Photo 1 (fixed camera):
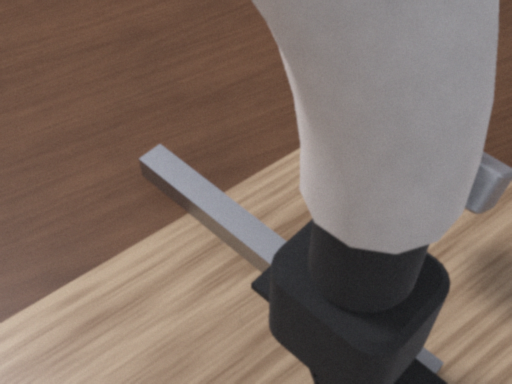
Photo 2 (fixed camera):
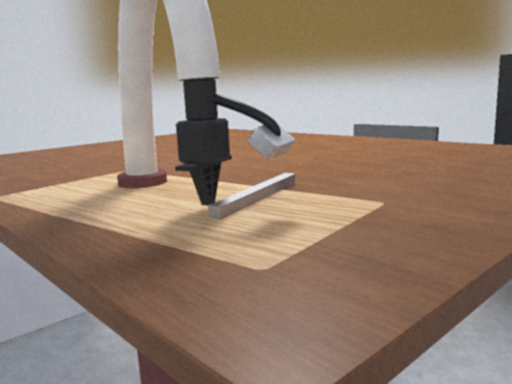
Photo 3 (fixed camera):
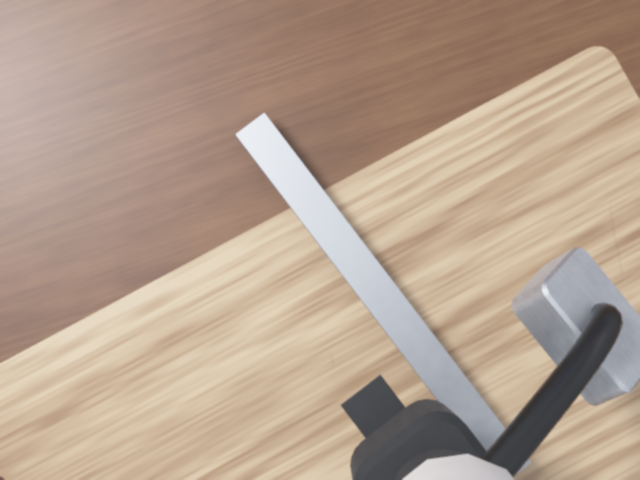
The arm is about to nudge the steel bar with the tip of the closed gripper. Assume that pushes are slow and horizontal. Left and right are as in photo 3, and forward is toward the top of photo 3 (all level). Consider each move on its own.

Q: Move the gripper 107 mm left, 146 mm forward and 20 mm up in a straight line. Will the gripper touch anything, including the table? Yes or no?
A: No

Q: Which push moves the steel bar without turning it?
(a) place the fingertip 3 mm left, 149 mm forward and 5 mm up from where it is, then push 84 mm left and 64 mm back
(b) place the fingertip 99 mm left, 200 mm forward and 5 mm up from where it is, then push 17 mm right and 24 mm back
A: (b)

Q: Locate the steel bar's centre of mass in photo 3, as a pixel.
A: (381, 296)

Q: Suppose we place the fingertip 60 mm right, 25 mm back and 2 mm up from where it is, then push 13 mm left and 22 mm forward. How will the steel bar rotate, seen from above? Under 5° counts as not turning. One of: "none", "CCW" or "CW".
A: none

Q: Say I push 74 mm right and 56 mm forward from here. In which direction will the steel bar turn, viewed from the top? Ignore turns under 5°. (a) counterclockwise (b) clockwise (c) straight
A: a

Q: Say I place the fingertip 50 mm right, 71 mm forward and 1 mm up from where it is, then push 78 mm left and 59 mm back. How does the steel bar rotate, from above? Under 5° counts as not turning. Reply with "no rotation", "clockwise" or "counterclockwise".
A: clockwise

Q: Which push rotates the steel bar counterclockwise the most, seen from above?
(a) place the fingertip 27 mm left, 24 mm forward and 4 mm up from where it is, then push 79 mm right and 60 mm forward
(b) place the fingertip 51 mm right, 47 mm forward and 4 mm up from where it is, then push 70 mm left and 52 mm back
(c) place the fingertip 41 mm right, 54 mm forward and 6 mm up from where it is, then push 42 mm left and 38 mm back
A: (a)

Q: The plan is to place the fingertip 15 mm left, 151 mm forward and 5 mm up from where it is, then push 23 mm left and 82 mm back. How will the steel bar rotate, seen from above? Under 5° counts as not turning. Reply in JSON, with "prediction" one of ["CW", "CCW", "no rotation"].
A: {"prediction": "CCW"}

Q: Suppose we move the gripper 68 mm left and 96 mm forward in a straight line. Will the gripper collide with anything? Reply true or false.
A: false

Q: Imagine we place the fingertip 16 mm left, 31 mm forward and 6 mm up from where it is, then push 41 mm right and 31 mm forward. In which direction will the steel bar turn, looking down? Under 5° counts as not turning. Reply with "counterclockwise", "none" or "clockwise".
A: counterclockwise

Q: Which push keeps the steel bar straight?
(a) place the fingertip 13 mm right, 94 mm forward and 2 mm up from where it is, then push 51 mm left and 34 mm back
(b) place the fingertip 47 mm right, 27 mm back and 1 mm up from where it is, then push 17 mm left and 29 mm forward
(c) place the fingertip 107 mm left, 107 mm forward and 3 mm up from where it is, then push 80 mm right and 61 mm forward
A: (b)

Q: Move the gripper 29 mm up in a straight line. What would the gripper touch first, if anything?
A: Nothing
